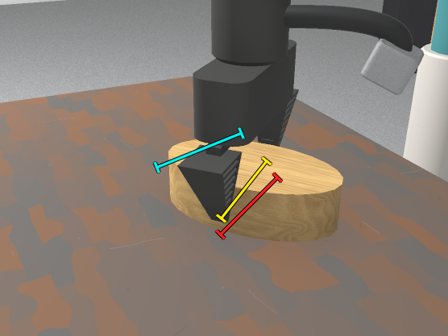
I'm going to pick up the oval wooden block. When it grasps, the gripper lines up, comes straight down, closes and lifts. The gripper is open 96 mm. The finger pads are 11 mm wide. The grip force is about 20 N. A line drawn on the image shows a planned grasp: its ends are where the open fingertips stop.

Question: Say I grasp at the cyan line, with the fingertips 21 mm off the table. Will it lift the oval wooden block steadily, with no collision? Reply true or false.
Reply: false
